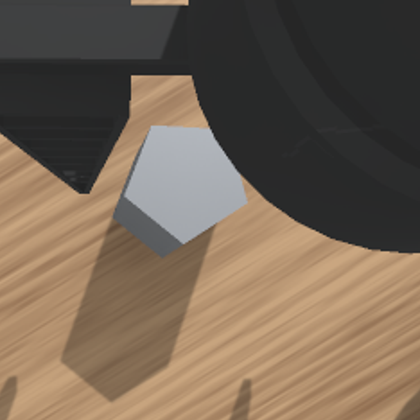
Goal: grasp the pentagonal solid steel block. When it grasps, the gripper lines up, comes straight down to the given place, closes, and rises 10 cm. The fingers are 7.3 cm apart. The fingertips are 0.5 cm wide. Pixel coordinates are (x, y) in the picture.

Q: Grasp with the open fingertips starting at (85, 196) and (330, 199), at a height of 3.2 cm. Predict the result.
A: It's held firmly, and lifts cleanly.
